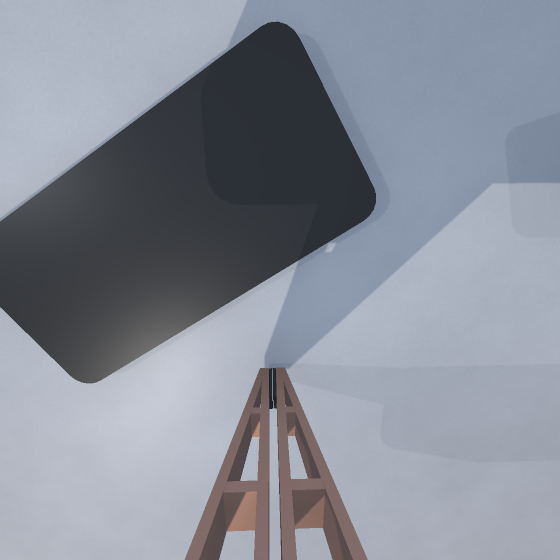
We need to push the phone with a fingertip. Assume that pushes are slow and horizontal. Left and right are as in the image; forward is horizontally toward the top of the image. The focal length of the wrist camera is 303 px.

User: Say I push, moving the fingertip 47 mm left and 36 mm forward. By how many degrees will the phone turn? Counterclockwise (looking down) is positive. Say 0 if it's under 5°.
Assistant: -16
